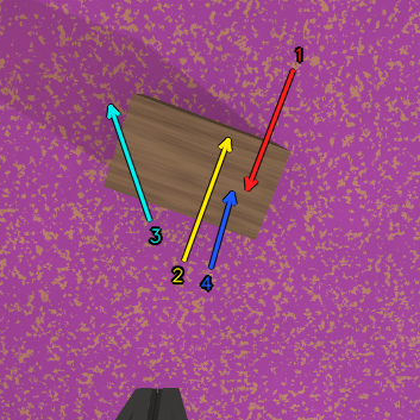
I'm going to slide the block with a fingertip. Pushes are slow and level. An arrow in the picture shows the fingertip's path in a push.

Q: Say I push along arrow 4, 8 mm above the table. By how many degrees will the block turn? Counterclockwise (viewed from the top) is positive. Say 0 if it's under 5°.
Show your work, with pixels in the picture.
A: The push goes from [211, 267] to [232, 193].
In the picture, it goes mostly up.
The center of mass is at [197, 163].
The push's line passes right of the center of mass.
Pushing up, right of the center of mass, turns it counterclockwise.
Answer: 26
